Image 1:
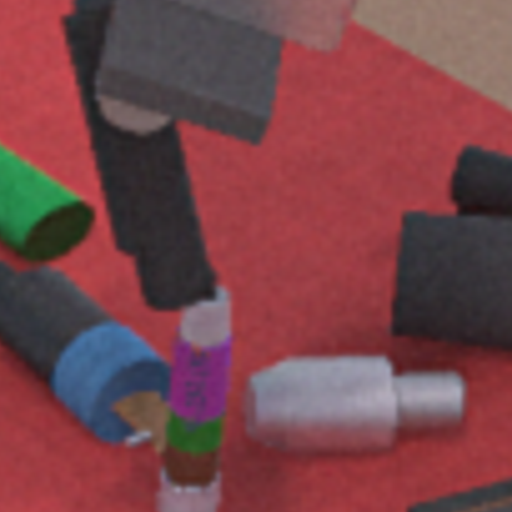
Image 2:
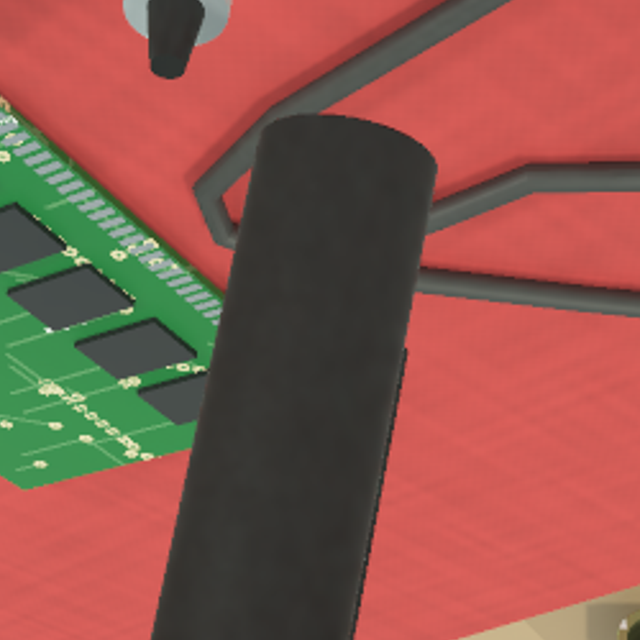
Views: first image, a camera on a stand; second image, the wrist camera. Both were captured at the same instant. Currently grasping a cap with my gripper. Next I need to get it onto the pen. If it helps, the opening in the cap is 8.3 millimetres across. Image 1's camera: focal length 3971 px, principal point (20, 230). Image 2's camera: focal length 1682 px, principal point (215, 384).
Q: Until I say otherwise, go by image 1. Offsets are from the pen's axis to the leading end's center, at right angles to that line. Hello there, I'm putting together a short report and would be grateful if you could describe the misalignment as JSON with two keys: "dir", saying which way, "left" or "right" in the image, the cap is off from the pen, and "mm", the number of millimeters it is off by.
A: {"dir": "left", "mm": 4.5}
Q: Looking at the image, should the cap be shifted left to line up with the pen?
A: No
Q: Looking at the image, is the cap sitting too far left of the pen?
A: Yes
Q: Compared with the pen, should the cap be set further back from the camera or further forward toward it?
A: Further back
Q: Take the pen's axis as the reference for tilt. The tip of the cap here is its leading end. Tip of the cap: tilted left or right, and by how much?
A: Right by 17°
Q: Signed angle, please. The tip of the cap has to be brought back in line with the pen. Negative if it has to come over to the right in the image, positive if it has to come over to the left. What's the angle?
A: 17°
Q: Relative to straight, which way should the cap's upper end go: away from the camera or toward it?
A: Its upper end should go toward the camera.
